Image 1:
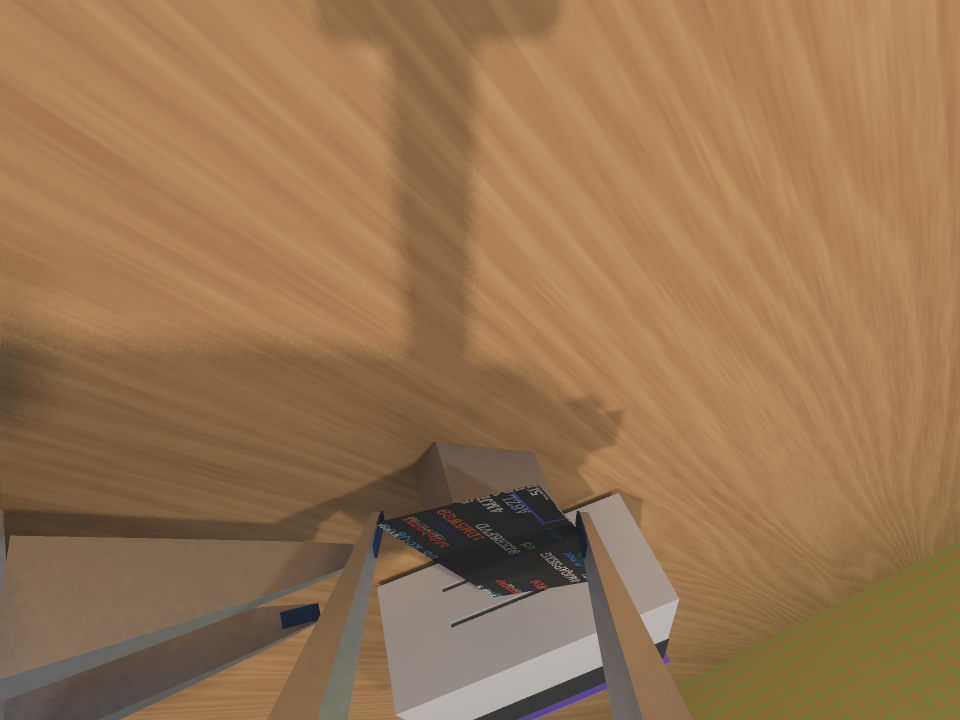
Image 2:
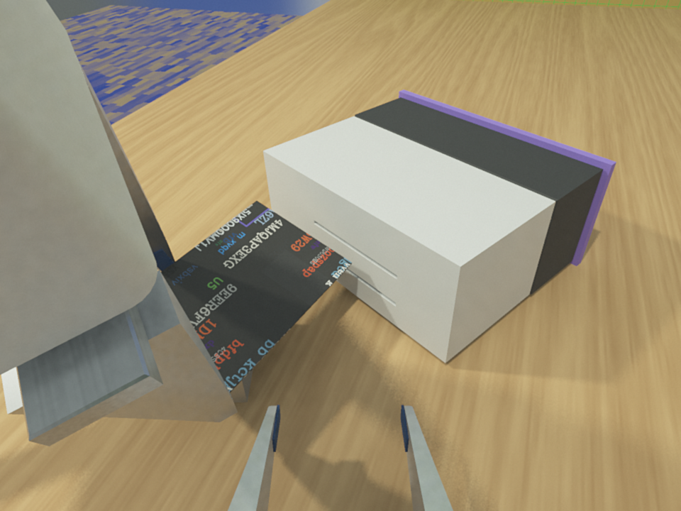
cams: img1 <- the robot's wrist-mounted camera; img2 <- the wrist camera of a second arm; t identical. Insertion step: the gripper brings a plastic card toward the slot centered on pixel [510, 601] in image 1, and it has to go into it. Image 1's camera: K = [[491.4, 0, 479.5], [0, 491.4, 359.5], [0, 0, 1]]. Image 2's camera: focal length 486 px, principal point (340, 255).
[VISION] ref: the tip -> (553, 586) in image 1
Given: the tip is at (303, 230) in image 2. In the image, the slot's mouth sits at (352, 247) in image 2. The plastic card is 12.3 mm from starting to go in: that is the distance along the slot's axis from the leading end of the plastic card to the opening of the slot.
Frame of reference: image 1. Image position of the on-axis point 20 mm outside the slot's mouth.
(502, 585)
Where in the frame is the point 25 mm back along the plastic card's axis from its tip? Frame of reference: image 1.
(530, 568)
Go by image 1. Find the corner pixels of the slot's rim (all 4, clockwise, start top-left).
(451, 622), (566, 577), (567, 580), (452, 626)
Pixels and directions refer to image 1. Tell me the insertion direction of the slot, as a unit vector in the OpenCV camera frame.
[0.19, 0.68, 0.71]
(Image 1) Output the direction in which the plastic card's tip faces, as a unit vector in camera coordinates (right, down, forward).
[0.45, 0.59, 0.67]
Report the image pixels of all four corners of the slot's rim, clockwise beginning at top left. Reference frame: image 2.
(315, 221), (395, 274), (395, 277), (315, 224)
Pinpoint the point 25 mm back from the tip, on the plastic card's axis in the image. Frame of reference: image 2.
(267, 262)
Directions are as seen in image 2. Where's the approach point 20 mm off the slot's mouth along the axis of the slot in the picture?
(317, 267)
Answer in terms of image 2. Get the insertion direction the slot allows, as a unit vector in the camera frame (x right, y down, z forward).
[0.76, -0.42, 0.49]
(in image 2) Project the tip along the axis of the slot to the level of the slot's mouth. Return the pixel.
(324, 220)
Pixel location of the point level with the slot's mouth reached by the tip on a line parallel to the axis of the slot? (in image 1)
(556, 596)
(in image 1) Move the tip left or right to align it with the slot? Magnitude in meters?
left, 0.0194 m
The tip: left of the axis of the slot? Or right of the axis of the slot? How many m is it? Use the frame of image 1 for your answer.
right, 0.0194 m
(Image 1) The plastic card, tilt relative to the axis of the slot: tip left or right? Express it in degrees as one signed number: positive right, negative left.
15
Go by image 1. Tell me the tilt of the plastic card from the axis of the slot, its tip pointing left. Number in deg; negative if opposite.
-15
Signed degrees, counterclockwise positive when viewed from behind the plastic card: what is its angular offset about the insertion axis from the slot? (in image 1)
-17
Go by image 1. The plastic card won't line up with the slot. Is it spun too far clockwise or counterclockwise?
It's spun 17° too far clockwise.
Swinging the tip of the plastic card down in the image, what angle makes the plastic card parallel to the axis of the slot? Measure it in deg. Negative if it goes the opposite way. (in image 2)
12
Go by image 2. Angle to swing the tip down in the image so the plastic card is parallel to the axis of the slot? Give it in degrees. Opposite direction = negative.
12
